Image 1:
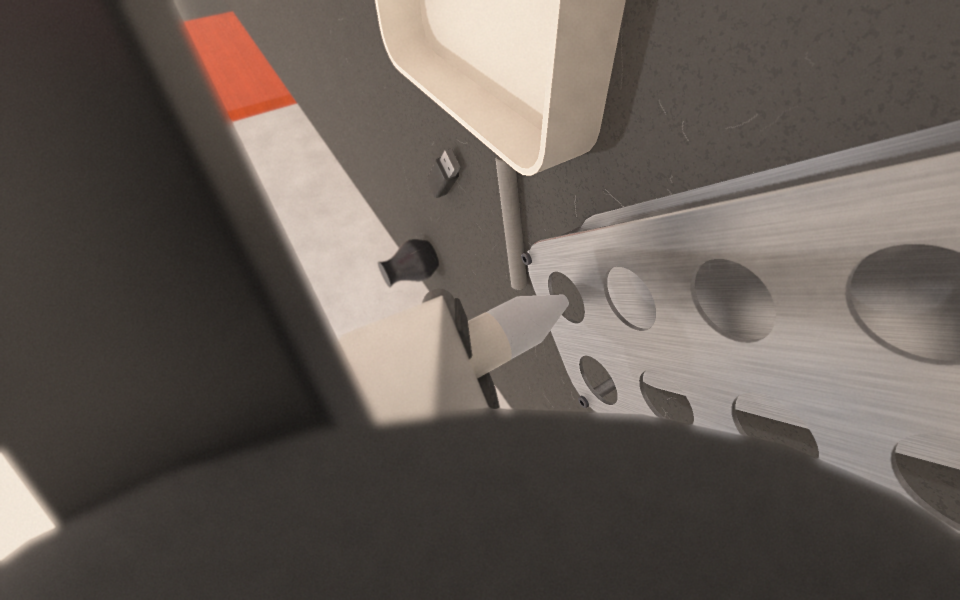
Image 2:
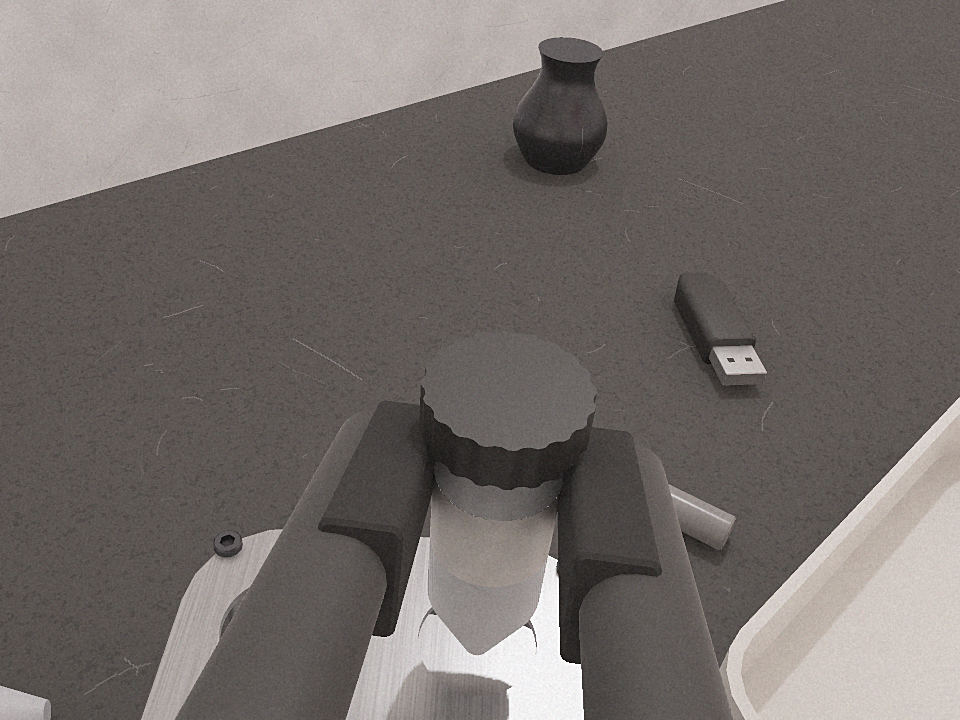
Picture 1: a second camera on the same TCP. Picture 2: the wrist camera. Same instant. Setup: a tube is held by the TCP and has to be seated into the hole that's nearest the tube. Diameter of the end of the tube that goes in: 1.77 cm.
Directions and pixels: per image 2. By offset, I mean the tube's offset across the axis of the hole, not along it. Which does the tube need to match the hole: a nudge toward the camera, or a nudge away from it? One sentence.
It needs a nudge away from the camera.

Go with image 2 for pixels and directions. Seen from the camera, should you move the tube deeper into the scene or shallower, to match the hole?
Deeper

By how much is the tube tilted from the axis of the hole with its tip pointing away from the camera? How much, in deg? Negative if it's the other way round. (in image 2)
0
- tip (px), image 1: (564, 300)
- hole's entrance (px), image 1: (565, 297)
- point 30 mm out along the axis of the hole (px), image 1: (495, 335)
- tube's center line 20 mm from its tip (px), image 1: (518, 325)
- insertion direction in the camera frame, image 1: [0.85, -0.42, 0.33]
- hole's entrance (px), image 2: (477, 639)
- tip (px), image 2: (476, 643)
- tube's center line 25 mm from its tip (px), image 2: (488, 552)
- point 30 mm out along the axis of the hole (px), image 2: (491, 528)
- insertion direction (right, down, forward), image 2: [-0.07, 0.76, 0.65]
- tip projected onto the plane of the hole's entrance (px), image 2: (476, 648)
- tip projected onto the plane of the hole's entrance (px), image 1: (568, 298)

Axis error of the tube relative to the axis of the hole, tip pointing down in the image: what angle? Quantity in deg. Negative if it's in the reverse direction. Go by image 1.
0
